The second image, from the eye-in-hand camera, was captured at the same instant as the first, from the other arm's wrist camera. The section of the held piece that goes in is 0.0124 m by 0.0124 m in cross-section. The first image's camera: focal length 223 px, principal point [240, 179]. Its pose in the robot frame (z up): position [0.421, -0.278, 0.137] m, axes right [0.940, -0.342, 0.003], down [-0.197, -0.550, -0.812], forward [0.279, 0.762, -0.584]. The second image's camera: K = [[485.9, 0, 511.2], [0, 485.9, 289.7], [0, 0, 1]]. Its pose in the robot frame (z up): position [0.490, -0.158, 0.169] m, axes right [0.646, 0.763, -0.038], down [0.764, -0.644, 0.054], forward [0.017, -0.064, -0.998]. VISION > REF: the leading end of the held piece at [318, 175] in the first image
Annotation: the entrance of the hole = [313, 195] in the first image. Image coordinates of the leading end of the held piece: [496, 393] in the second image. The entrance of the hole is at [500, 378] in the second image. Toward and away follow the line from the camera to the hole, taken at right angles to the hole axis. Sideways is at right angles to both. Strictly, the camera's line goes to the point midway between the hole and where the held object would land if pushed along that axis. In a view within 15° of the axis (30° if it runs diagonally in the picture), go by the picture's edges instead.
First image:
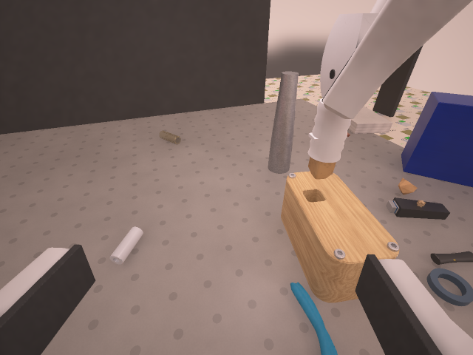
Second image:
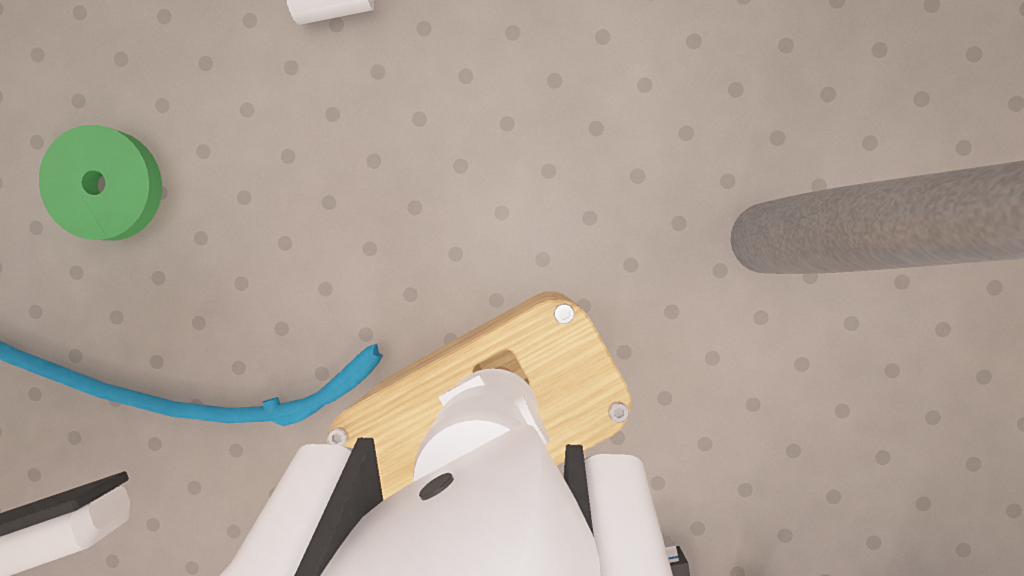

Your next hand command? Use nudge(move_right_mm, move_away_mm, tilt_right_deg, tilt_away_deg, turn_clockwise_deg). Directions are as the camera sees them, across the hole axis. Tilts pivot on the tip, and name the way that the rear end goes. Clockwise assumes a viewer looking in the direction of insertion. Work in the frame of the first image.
nudge(0.1, 0.1, 0, 0, 0)
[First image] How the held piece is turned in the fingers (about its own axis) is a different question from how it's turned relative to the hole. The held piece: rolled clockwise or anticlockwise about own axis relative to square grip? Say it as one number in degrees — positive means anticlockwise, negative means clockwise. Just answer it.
30
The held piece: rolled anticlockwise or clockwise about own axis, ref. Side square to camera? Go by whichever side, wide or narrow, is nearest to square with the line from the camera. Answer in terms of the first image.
anticlockwise
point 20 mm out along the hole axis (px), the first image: [320, 170]
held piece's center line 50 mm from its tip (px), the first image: [338, 94]
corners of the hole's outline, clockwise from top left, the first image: [301, 190], [318, 188], [326, 200], [308, 202]
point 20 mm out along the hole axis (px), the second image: [495, 398]
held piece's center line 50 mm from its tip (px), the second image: [472, 492]
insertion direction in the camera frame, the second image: [0.04, -0.05, 1.00]
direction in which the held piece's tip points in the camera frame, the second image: [0.03, -0.05, 1.00]
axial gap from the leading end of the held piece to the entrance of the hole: 16 mm
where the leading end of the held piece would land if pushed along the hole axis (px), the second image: [500, 378]
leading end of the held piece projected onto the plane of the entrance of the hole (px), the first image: [313, 195]
